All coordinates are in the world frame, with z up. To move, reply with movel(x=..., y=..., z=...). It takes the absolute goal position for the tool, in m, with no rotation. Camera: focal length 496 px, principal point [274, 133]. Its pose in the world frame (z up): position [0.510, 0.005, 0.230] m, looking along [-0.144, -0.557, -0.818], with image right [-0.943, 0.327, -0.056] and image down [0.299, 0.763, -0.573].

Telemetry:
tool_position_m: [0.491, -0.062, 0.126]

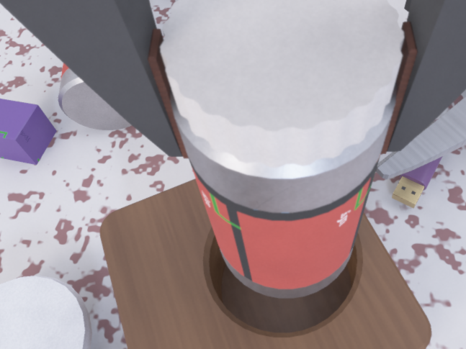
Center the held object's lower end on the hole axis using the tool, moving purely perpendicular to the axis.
movel(x=0.493, y=-0.062, z=0.126)
